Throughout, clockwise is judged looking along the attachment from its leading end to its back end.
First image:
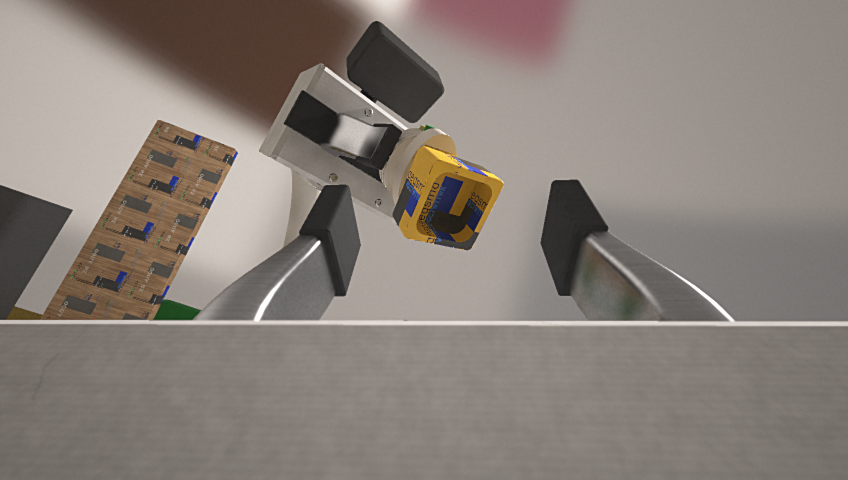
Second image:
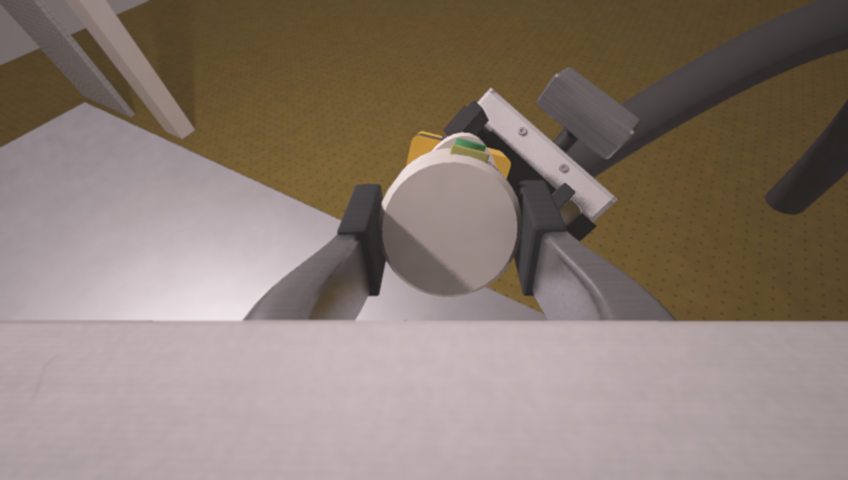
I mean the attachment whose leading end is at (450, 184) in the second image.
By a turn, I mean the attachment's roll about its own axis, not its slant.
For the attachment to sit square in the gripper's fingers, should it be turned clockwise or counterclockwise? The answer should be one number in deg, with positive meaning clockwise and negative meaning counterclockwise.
15

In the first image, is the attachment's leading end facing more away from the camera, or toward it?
Toward
